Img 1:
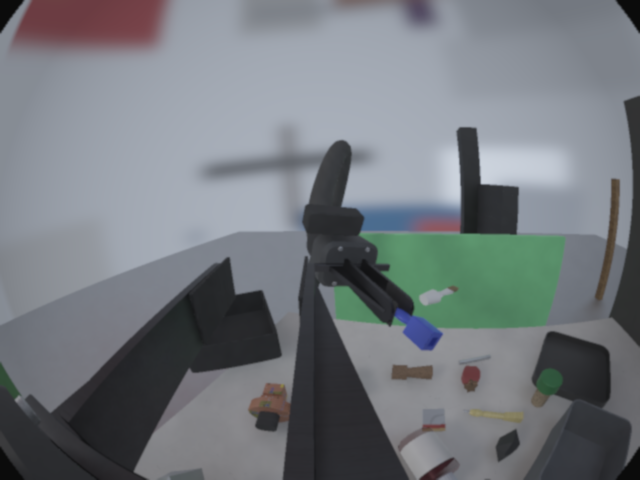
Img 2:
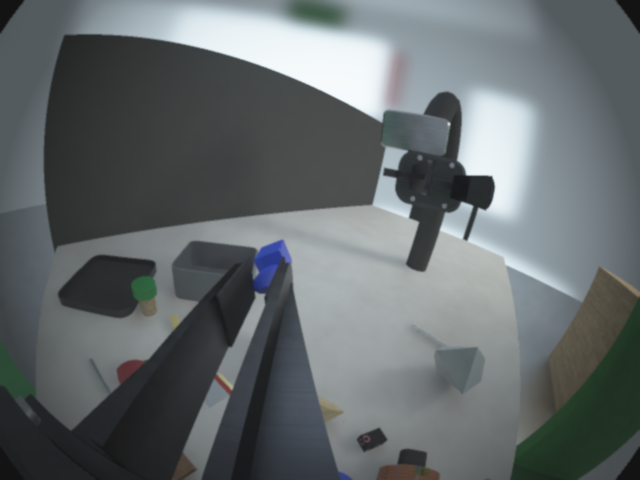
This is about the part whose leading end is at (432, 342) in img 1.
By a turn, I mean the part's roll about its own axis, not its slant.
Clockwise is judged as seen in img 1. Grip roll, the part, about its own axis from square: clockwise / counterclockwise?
clockwise
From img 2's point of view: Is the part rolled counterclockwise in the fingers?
yes
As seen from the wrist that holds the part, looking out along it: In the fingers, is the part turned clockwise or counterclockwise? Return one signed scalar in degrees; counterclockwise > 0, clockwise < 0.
+19
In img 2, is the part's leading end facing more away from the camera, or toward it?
away
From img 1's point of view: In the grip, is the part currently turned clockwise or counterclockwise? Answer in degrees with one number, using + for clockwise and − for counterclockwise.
+19
